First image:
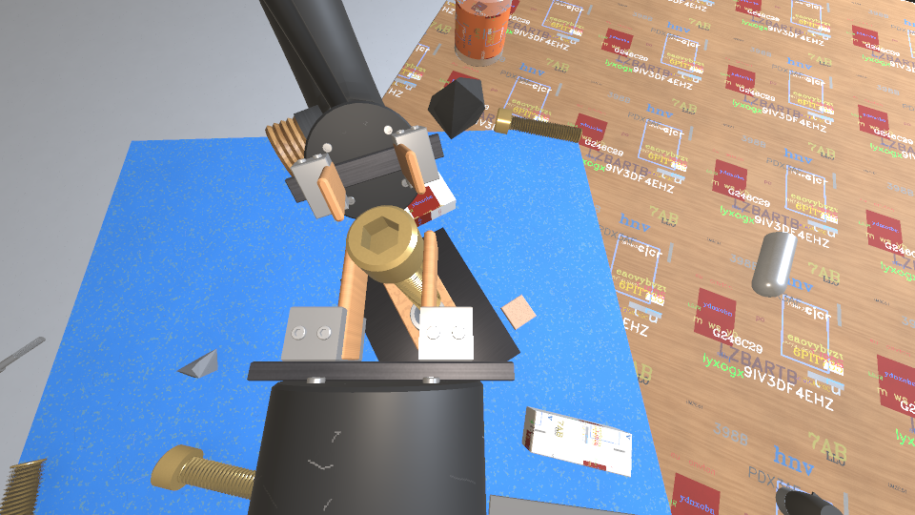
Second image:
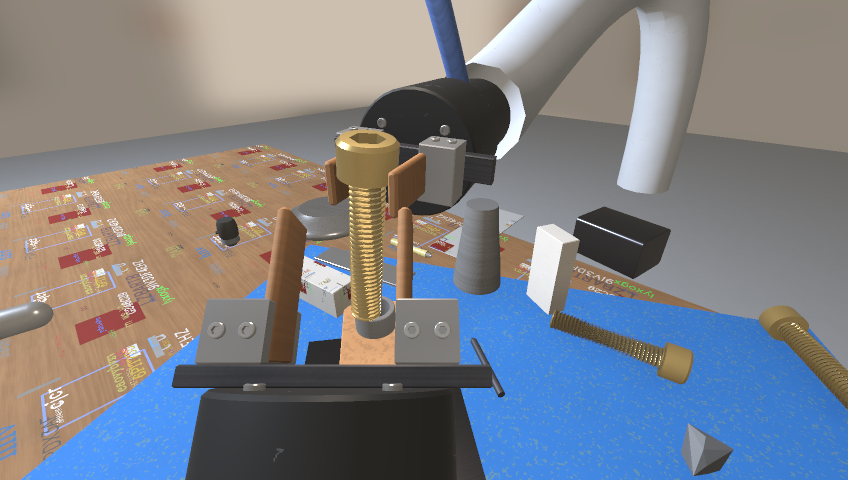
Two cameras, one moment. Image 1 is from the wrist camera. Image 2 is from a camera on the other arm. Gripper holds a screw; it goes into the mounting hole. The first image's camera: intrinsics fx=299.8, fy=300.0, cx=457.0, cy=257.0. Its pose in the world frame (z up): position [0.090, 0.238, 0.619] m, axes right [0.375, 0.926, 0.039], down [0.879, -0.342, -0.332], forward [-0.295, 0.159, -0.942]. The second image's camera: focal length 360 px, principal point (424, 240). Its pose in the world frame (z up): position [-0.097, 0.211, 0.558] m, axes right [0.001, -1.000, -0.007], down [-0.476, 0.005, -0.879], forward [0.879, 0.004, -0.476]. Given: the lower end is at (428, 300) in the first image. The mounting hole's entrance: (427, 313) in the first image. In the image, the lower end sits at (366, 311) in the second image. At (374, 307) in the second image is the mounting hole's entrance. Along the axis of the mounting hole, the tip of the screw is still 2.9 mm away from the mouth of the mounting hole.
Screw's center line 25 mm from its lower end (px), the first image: (420, 289)
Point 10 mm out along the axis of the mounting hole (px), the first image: (427, 310)
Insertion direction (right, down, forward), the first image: [-0.04, 0.33, 0.94]
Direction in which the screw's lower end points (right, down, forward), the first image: [0.09, 0.37, 0.92]
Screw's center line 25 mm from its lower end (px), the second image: (366, 274)
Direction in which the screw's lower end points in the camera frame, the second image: [-0.09, 0.83, 0.55]
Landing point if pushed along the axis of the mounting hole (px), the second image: (366, 315)
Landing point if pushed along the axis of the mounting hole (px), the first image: (429, 301)
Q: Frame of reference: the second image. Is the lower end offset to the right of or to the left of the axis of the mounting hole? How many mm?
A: 4 mm left
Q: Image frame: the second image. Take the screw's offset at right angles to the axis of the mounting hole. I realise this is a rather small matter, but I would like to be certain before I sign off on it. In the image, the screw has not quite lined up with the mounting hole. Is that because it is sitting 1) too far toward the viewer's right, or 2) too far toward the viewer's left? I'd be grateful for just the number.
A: 2
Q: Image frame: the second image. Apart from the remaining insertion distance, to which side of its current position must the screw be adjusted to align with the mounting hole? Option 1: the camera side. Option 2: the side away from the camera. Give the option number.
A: 2
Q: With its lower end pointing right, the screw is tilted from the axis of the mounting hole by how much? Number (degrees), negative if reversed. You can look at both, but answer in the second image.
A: -5
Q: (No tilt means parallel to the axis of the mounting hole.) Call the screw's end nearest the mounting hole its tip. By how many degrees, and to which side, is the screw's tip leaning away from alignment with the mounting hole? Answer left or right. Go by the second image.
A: 5 degrees, left
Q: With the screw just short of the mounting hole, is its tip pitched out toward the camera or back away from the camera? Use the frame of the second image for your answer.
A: Back away from the camera
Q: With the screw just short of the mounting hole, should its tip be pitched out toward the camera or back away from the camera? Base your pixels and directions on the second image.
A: Out toward the camera
